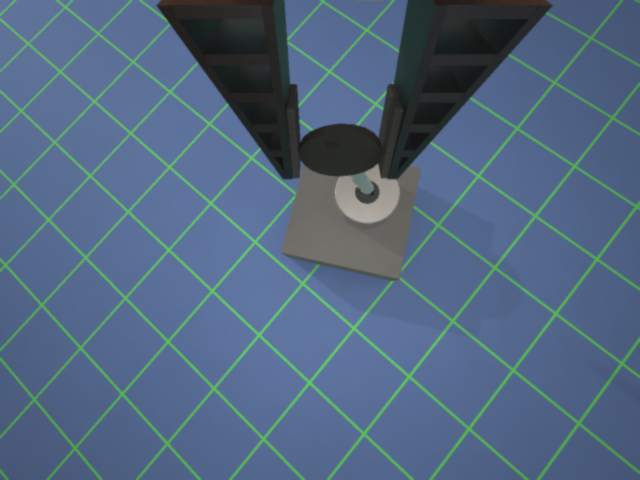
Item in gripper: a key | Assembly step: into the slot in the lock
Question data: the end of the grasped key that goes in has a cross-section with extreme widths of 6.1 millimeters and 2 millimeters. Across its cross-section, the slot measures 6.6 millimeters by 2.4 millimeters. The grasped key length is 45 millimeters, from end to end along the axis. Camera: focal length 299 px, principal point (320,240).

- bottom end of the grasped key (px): (368,191)
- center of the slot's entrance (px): (367,191)
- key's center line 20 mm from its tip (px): (352,170)
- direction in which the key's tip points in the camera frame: [0.42, 0.25, 0.87]
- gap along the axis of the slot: 21.3 mm
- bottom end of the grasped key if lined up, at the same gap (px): (371,175)
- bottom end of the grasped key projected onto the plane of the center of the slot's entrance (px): (364,205)
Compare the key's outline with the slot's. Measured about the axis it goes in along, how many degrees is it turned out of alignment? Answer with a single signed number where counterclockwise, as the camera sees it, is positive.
+13.0 degrees
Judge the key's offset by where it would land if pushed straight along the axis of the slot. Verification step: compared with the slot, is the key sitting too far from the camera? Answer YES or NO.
NO
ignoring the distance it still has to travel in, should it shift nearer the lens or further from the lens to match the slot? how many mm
further from the lens, 7.2 mm
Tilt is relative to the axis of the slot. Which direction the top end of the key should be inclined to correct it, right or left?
It should be inclined to the right.
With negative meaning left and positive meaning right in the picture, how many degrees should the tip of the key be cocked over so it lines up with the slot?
-21.2°
